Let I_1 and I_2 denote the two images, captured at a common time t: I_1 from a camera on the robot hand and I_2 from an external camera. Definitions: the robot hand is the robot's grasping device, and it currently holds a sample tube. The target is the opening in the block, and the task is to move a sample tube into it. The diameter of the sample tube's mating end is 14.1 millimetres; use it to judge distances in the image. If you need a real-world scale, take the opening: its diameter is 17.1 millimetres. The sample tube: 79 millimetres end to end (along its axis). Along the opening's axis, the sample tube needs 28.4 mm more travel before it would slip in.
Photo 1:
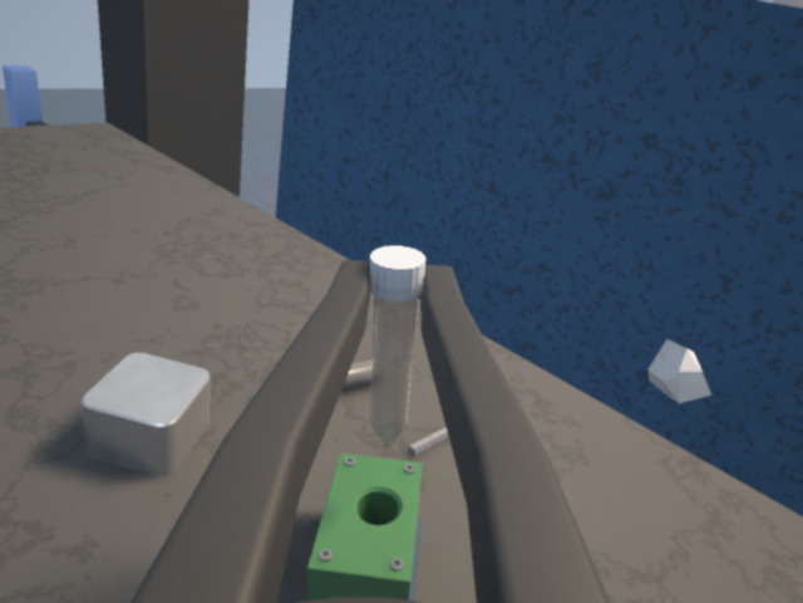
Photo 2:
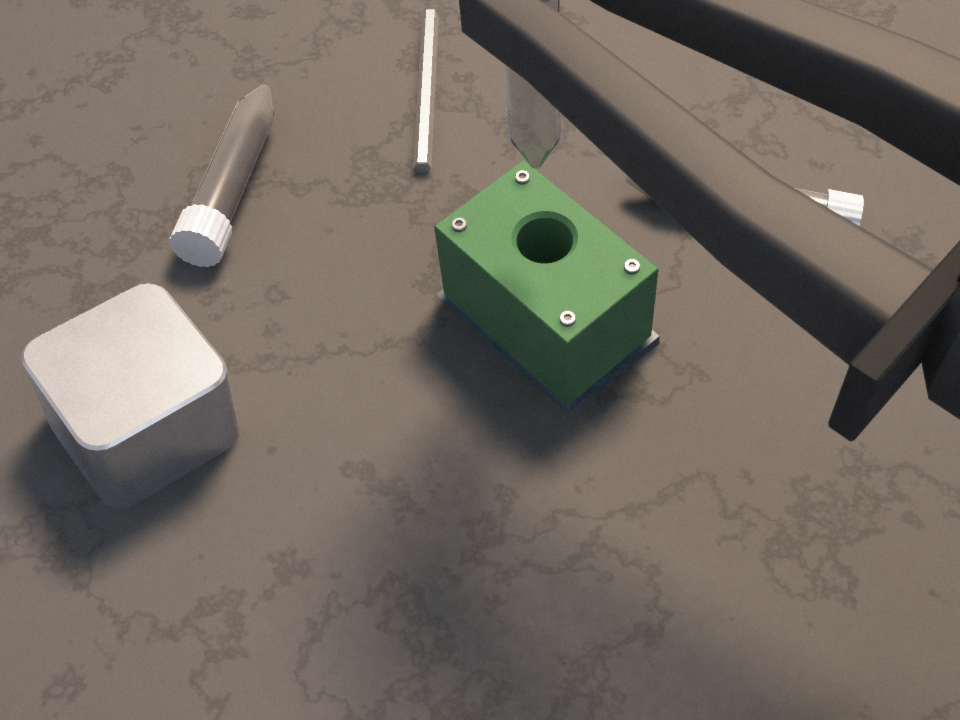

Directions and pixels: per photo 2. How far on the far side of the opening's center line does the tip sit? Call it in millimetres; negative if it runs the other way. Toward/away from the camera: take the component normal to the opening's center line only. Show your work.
Photo 2: tip at (536, 163), opening at (544, 237)
Photo 1: tip at (387, 444), opening at (377, 505)
Let g be the gap along the axis, d the offset away from photo 2's camera, and s the offset to the right in photo 2
s ≈ -1.9 mm
In photo 2 it looks 20.8 mm out along the axis: 0.6 g + 0.8 d = 20.8
In photo 1 it looks 2.3 mm across the axis (right is positive): 0.74 d + 0.67 s = 2.3
Solving: g = 28.2 mm, d = 4.8 mm
=> 4.8
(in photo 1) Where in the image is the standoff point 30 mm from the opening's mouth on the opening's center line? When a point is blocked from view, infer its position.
(380, 449)
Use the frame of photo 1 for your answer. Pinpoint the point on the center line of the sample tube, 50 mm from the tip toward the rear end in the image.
(393, 335)
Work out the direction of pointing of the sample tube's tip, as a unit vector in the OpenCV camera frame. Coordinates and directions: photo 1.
[-0.06, 0.87, 0.48]
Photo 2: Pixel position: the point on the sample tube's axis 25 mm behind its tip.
(534, 102)
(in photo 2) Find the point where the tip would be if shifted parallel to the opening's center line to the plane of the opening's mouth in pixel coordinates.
(538, 224)
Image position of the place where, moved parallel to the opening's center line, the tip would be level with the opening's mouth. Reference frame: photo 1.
(384, 496)
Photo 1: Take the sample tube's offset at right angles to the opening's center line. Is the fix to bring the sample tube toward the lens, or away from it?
Toward the lens, 4.7 mm.
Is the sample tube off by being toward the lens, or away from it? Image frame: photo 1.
Away from the lens, 4.7 mm.
